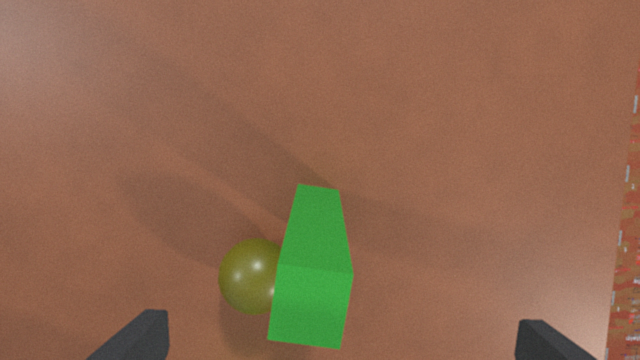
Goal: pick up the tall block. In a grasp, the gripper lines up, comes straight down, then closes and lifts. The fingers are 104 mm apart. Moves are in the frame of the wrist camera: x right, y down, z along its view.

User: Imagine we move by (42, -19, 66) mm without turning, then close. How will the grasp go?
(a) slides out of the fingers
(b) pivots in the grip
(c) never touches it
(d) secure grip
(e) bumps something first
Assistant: e

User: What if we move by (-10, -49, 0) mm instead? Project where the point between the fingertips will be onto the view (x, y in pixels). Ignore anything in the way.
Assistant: (310, 167)

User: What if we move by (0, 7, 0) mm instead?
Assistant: (342, 356)

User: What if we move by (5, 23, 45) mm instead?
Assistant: (348, 348)

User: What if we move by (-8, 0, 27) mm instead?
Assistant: (315, 305)

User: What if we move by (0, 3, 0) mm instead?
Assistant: (342, 344)

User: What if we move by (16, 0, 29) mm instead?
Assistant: (381, 303)

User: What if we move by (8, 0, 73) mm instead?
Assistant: (351, 275)
